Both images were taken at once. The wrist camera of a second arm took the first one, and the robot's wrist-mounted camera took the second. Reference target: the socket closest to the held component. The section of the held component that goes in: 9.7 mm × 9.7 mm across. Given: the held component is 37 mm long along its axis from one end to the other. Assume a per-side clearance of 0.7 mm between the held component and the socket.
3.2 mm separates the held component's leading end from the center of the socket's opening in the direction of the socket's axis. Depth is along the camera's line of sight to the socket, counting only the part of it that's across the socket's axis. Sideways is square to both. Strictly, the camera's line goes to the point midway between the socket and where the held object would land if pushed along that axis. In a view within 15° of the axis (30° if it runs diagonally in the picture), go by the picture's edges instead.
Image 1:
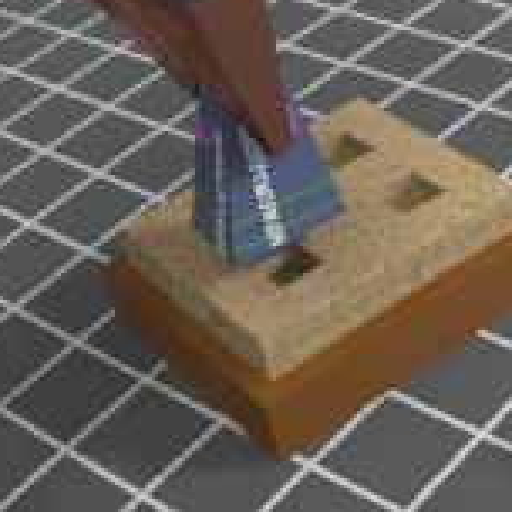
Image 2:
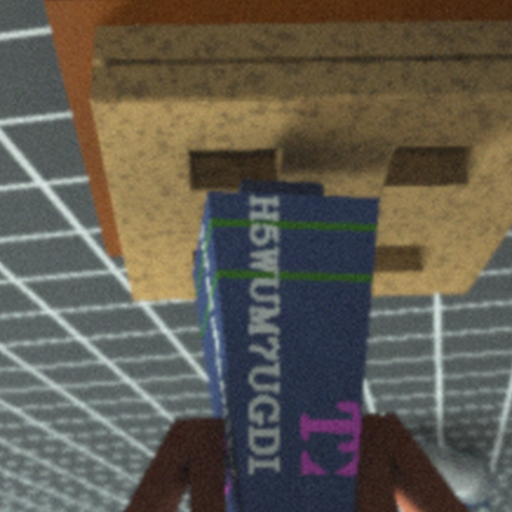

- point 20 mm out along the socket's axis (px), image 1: [268, 180]
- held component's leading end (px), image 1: [273, 239]
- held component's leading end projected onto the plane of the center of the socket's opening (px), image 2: [275, 172]
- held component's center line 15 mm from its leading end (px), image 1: [260, 177]
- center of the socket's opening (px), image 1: [287, 264]
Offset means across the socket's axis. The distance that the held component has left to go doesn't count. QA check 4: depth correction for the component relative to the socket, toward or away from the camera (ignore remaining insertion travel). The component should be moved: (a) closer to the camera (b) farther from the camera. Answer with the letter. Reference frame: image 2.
a
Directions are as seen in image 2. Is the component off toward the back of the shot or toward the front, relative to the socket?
Toward the back
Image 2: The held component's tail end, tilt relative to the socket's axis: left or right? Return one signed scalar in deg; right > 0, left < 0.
-1
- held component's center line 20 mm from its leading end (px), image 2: [282, 372]
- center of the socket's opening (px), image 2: [234, 170]
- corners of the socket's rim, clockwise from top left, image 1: [249, 266], [293, 239], [325, 262], [280, 289]
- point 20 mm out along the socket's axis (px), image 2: [240, 340]
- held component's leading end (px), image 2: [276, 197]
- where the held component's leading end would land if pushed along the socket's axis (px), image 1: [276, 252]
